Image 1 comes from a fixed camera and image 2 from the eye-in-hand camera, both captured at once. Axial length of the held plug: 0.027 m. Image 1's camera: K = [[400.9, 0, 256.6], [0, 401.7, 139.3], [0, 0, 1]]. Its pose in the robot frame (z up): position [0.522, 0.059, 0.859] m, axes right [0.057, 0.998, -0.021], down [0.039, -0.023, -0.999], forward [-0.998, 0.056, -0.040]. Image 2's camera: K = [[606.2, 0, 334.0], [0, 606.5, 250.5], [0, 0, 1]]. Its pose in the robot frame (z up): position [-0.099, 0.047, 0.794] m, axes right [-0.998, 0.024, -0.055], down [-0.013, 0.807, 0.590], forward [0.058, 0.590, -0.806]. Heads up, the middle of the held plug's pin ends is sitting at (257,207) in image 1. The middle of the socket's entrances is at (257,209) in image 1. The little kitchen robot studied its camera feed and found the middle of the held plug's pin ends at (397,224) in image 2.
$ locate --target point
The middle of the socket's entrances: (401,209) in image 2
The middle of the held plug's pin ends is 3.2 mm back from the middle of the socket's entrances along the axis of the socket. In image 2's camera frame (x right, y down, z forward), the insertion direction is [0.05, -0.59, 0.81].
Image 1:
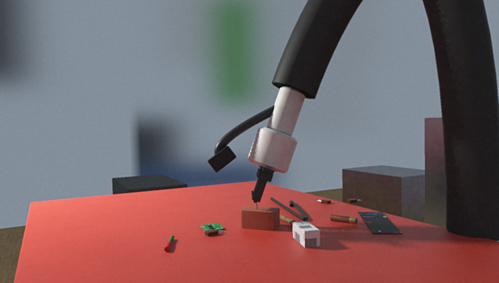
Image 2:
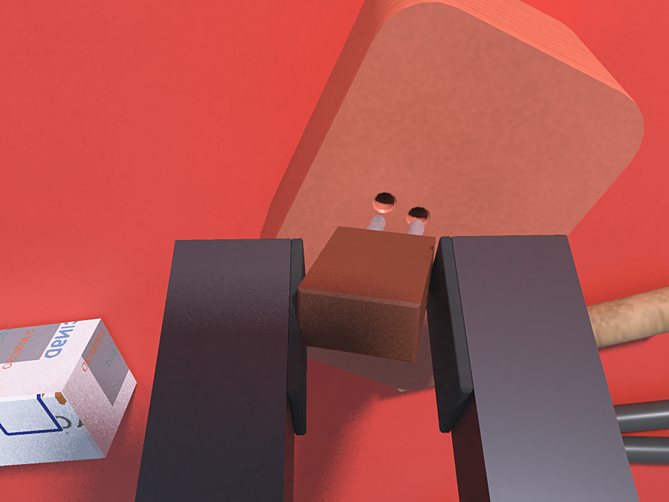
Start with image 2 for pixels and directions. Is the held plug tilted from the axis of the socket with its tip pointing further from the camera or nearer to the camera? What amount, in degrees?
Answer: Further, 14°
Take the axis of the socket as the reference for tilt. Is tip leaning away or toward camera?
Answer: away
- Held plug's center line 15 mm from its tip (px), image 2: (378,271)
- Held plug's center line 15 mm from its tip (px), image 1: (254,198)
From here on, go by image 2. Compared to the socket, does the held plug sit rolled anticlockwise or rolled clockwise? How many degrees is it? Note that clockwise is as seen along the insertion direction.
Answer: Anticlockwise, 25°
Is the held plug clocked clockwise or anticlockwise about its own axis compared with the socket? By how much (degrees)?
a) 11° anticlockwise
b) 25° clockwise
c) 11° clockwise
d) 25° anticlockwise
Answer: d
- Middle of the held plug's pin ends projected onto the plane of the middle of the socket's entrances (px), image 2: (396,211)
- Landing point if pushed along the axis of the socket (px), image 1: (257,209)
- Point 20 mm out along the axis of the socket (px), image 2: (407,308)
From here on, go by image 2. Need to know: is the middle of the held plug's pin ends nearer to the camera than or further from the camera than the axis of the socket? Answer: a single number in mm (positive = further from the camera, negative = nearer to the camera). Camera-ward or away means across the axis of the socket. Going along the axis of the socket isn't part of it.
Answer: 0.2
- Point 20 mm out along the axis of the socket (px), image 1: (256,196)
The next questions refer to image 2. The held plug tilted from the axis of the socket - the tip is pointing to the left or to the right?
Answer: Right
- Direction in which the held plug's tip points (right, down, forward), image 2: [0.23, -0.38, 0.90]
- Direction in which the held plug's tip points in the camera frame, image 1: [0.24, 0.94, 0.22]
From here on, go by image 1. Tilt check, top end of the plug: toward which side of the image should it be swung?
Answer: Right
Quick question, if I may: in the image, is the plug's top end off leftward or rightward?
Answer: It is off 13° leftward.
